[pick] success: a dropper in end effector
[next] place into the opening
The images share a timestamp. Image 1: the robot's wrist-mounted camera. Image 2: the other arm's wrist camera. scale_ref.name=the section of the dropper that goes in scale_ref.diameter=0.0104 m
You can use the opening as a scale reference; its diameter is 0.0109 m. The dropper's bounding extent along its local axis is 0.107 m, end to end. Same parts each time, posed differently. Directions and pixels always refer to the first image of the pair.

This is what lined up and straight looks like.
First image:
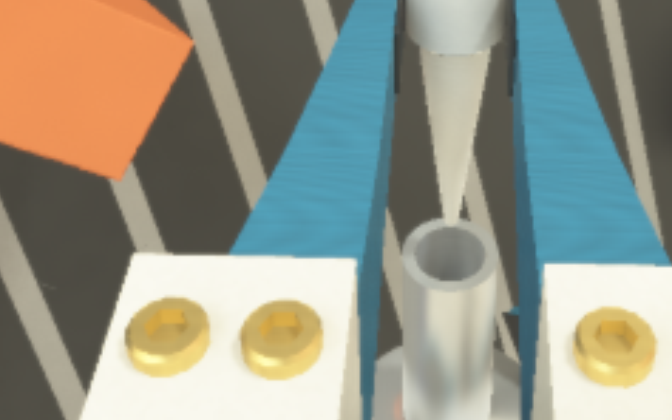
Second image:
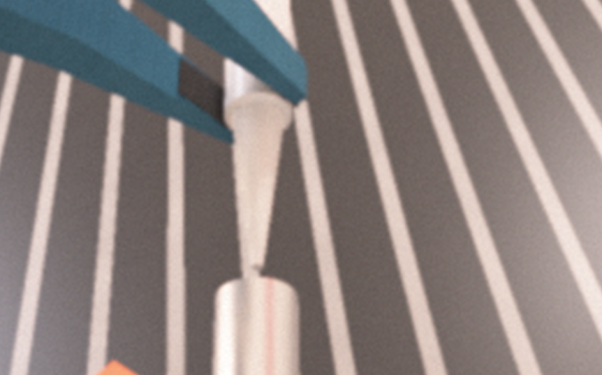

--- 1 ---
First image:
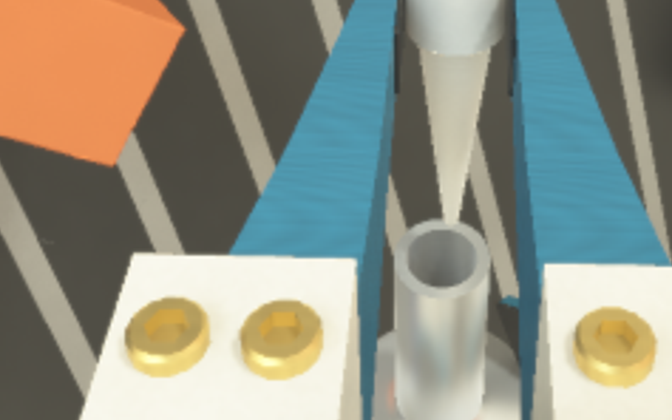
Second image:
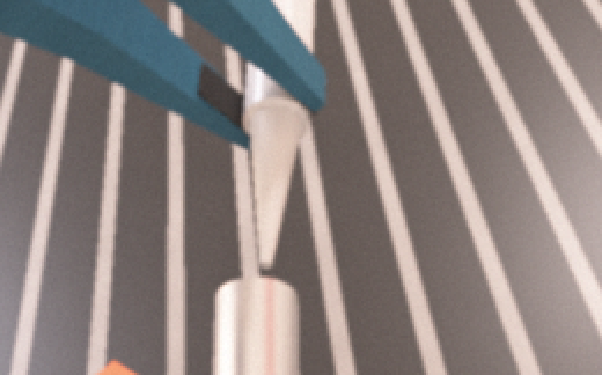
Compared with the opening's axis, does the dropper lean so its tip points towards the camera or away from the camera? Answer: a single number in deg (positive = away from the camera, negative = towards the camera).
-5
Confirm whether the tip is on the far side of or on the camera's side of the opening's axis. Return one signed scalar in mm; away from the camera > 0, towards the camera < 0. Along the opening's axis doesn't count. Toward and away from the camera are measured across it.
1.0

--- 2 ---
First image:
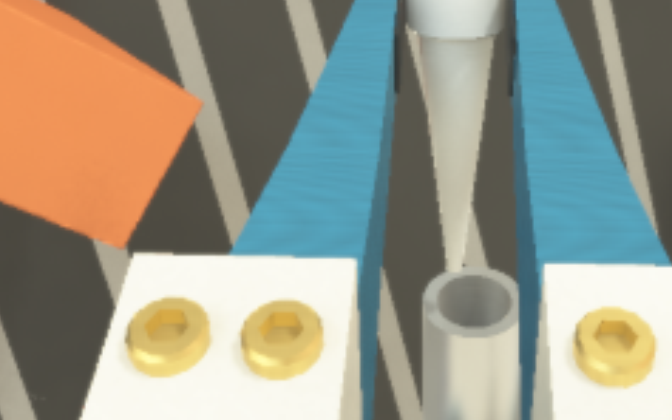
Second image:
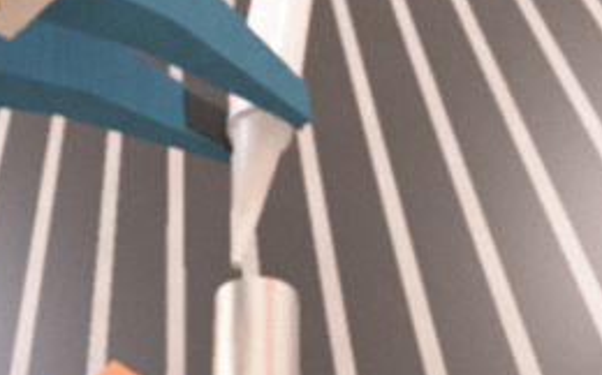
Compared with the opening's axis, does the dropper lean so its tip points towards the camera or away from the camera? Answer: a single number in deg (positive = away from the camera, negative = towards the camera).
-10
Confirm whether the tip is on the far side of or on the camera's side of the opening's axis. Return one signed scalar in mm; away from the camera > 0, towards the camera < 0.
-2.5
